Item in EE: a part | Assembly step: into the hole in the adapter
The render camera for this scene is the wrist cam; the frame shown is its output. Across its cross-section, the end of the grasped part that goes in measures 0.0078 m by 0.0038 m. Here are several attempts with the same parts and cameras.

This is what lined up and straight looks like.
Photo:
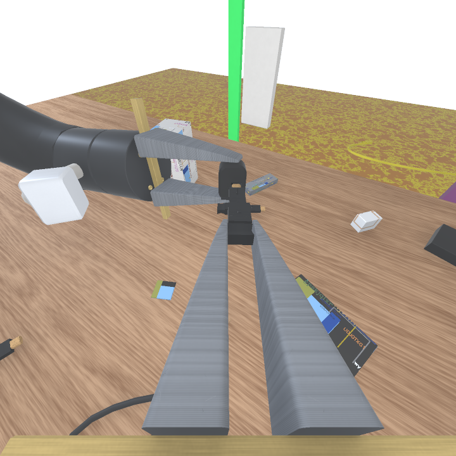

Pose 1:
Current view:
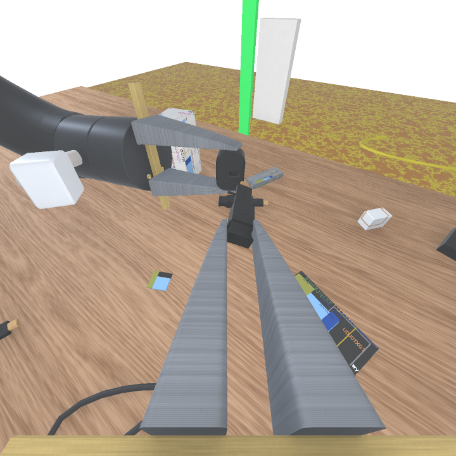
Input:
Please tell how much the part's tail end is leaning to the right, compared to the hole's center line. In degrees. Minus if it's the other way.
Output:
-4
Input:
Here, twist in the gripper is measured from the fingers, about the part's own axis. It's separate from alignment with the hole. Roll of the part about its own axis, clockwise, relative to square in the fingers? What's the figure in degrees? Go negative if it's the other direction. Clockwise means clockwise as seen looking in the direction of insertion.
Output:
+17
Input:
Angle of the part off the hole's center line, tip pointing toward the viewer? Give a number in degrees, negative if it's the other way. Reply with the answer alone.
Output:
+1
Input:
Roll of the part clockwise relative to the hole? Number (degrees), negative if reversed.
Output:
+17

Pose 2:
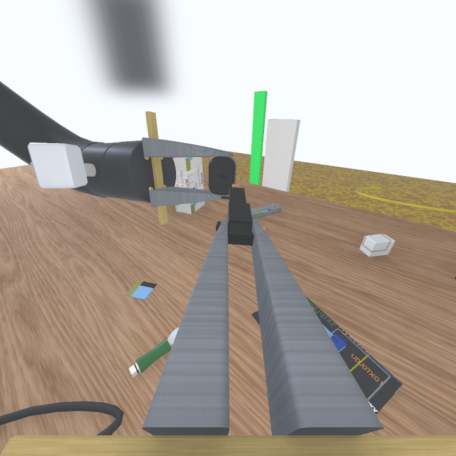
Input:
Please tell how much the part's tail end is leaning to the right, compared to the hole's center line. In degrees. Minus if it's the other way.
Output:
+7
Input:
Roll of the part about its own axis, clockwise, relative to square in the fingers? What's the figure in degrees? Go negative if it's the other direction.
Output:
+4
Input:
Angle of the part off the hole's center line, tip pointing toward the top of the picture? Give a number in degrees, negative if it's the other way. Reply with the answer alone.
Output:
+18
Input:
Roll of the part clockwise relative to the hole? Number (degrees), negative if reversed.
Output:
+4

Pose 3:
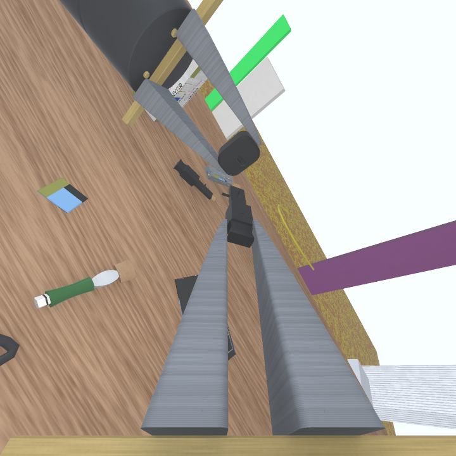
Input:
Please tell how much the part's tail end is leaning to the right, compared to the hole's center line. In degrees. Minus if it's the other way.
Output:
0
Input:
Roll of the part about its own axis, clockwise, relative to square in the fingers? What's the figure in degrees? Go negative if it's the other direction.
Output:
+19
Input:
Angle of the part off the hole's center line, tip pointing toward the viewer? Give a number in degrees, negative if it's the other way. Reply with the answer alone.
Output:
-1
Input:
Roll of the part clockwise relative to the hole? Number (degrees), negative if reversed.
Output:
-30
